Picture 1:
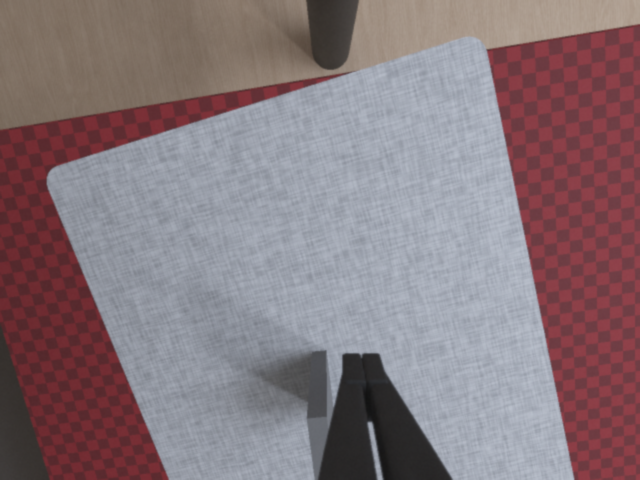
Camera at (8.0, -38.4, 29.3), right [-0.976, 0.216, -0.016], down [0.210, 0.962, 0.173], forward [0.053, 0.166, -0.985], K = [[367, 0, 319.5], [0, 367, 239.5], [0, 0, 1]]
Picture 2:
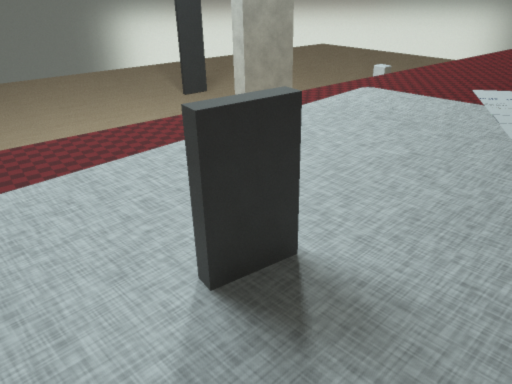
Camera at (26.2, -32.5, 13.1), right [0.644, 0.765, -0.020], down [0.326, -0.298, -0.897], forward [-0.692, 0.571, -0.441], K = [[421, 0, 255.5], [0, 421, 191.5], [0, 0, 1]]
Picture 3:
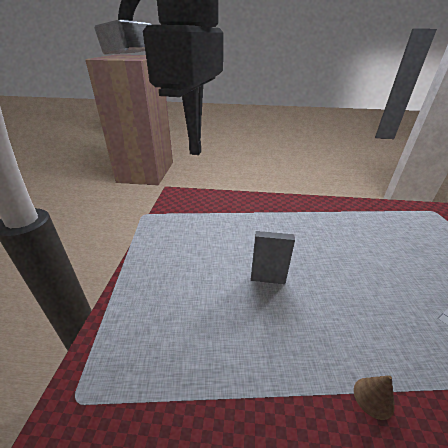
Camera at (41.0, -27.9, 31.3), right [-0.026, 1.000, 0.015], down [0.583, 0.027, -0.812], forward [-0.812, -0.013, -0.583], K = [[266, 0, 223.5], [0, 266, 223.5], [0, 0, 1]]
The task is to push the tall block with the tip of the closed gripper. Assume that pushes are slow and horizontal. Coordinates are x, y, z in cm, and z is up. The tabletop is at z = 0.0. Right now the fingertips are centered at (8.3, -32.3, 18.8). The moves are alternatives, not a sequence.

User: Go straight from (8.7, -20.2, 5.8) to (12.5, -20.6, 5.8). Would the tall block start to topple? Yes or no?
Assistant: Yes

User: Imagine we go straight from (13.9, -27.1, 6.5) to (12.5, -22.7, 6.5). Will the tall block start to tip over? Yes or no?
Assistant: Yes
